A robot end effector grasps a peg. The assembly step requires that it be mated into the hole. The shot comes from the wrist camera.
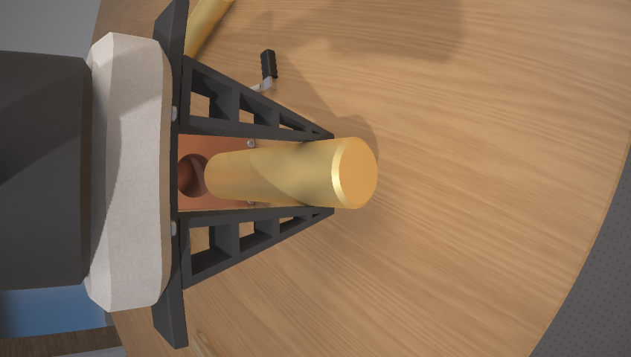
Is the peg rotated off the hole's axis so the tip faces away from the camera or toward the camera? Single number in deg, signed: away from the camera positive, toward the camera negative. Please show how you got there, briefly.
Tip at (222, 175)
50 mm back along its center line: (267, 174)
If it were straight, that would be at (267, 174)
The difference has a component of 0.0 px away from the camera
At about 1.45 px/mm, that's 0.0 / 1.45 = 0.0 mm
Its back end leans asin(0.0 / 50) = 0° that way
Answer: 0
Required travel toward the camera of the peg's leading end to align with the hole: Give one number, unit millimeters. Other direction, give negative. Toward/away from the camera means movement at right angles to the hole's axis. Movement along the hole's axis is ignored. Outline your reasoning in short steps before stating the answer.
Tip at (222, 175), hole at (194, 175)
Gap along the axis ≈ 19.4 mm
Pushed straight in, it lands at (209, 176)
Its miss has a component of 15.5 px away from the camera
Scale that way ≈ 1.25 px/mm
Offset = 15.5 / 1.25 = 12.4 mm
Answer: 12.4
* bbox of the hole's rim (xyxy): [174, 153, 213, 197]
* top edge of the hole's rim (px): (194, 153)
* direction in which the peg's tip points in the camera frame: [-0.70, 0.00, 0.71]
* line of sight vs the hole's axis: 24°
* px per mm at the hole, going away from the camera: 1.3
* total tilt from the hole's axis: 0°
